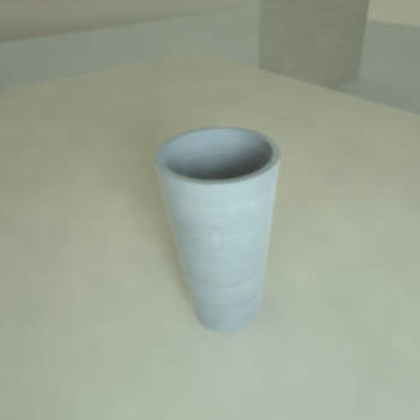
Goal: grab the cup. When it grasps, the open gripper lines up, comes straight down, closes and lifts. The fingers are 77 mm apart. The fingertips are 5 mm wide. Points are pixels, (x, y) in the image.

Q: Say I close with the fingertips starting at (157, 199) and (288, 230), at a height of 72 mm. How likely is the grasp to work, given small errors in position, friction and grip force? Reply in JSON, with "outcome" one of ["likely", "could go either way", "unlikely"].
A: {"outcome": "likely"}
